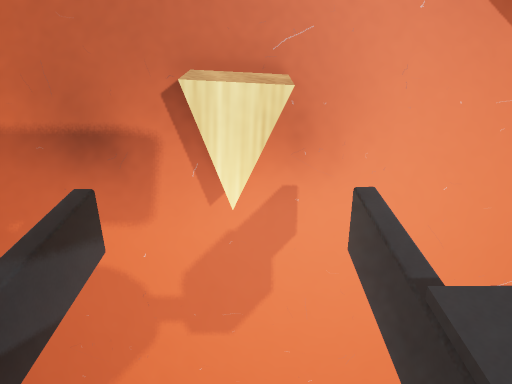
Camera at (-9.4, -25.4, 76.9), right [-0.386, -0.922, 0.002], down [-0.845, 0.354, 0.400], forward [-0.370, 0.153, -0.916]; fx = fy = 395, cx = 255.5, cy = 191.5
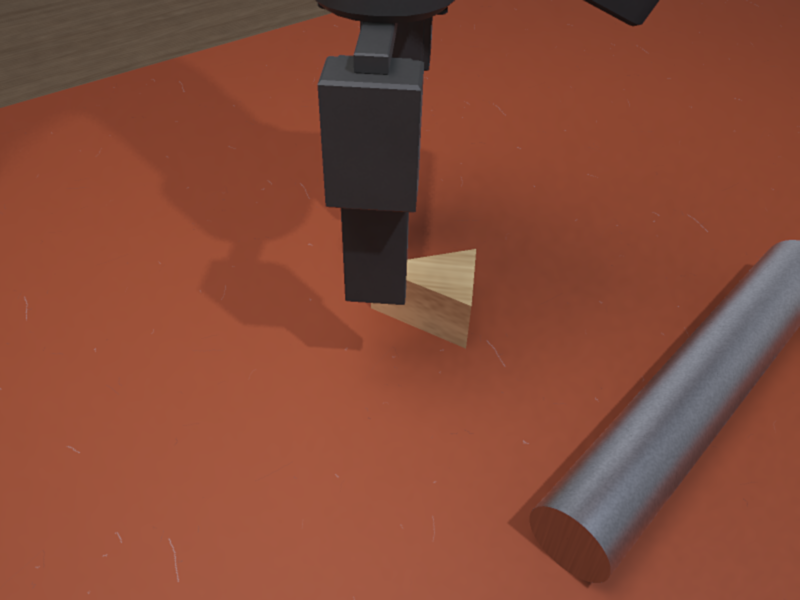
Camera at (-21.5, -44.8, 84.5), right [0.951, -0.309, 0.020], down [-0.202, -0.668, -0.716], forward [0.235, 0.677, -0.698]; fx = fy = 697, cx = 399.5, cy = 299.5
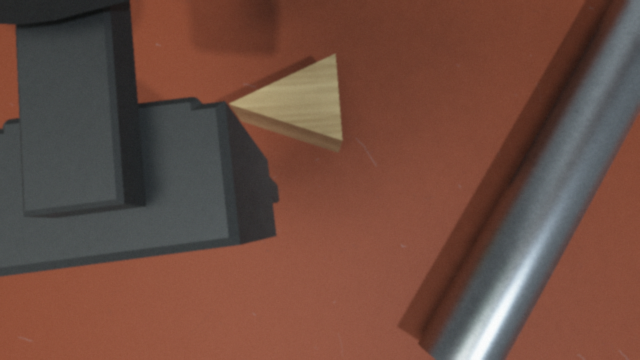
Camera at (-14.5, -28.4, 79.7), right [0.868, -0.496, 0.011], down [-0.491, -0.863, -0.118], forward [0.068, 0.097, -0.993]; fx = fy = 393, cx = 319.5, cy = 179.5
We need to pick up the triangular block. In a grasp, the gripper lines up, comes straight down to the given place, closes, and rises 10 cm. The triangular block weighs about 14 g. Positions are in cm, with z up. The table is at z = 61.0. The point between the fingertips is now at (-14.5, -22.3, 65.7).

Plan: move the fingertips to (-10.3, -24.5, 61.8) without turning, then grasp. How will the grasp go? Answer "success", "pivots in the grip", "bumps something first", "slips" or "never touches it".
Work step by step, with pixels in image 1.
Open fingertips: (132, 56) and (349, 54)
Their height above the table: 0.8 cm
Way in: clear.
The fingers overlap it by 1.9 cm from their tips.
Width at the pads: 3.7 cm
Once gripped, the pads press on it head-on.
Weight: about 14 g
Center of mass: (236, 119), 1.5 cm horizontally from the middle of where it's gripped
The pads can hold that.
Answer: success
